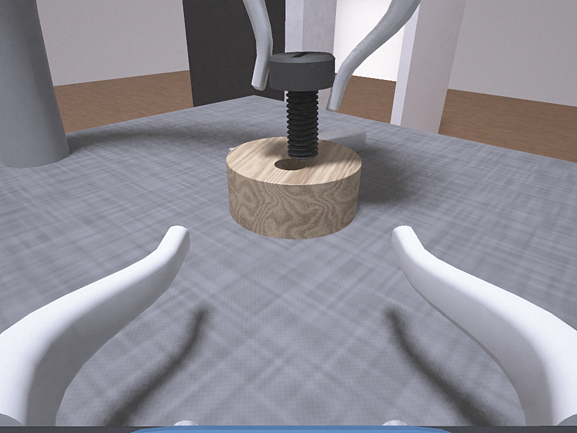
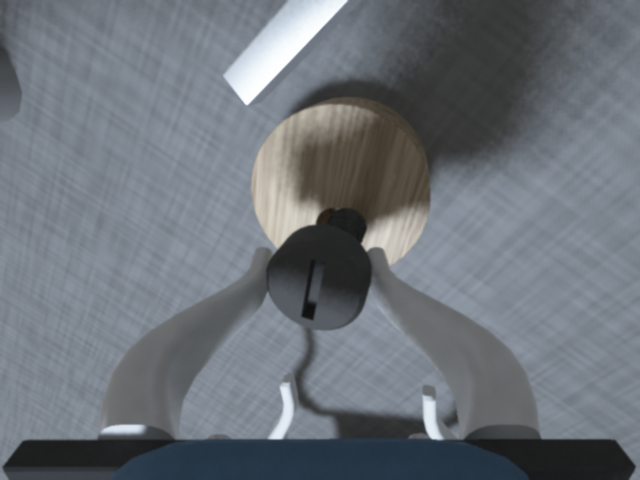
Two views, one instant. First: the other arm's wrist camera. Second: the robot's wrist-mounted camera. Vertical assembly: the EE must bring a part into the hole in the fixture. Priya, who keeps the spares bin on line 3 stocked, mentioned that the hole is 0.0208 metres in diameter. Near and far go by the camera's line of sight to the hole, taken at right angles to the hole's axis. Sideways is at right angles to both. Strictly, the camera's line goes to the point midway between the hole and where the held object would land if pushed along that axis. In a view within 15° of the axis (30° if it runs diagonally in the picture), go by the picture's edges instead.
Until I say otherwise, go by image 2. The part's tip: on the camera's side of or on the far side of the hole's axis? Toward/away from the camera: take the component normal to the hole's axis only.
Camera's side
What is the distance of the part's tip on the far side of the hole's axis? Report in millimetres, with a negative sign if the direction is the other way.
-6.2
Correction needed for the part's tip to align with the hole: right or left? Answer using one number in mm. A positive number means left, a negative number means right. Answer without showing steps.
5.7
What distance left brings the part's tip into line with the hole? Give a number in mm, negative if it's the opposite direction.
5.7
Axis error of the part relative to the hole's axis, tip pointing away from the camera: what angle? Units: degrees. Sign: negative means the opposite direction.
-1
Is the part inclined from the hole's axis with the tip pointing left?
No
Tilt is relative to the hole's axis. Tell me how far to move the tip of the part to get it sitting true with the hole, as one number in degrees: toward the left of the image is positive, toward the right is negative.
2°
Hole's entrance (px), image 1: (290, 164)
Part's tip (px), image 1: (303, 155)
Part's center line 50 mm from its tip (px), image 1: (301, 72)
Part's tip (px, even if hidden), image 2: (347, 225)
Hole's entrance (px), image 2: (334, 226)
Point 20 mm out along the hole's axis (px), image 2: (326, 243)
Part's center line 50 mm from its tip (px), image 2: (319, 277)
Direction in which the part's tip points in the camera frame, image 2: [0.28, -0.43, 0.86]
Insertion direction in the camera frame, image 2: [0.23, -0.43, 0.87]
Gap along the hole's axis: 5.5 mm
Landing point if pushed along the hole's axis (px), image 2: (349, 221)
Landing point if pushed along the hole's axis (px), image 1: (302, 163)
